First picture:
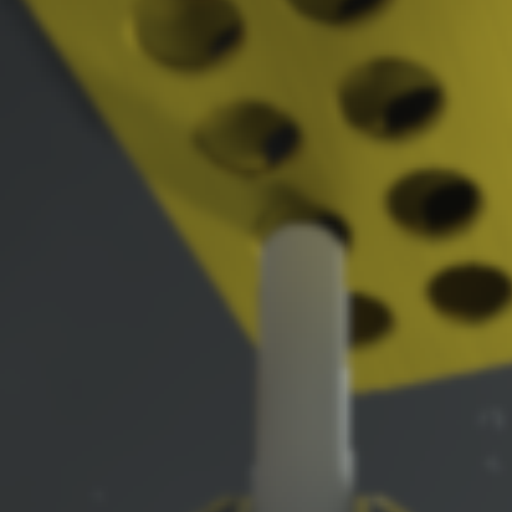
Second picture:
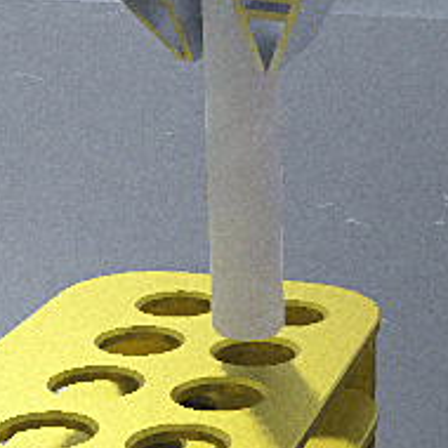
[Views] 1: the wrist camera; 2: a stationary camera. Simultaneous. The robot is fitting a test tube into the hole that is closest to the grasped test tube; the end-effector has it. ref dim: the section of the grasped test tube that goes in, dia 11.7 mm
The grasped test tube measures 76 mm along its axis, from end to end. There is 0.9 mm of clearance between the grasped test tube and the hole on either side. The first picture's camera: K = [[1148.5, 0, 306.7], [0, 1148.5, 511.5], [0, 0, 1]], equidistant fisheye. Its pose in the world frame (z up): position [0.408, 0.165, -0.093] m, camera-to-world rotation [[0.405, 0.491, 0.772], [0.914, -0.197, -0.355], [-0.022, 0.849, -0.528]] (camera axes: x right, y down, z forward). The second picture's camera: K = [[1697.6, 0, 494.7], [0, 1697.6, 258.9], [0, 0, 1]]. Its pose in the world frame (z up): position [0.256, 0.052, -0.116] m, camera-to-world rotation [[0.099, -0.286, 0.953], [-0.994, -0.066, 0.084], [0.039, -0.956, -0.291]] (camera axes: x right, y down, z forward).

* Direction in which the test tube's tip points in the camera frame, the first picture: [0.00, -0.85, 0.53]
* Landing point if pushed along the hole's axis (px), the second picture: (248, 353)
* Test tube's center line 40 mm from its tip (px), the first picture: (302, 485)
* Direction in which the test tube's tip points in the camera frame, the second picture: [-0.02, 0.96, 0.28]
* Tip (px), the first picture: (301, 251)

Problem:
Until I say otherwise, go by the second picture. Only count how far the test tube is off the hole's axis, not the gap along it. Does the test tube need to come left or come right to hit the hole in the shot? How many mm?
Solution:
Right, 1.1 mm

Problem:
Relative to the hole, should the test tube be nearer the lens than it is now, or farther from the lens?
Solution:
Farther

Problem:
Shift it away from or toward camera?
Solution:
Away
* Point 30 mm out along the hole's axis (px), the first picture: (297, 402)
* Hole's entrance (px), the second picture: (255, 350)
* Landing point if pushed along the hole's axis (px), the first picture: (302, 230)
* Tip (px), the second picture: (248, 329)
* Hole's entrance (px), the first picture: (302, 240)
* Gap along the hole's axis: 4.2 mm
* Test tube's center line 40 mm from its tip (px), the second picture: (242, 88)
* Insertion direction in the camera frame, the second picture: [-0.04, 0.96, 0.29]
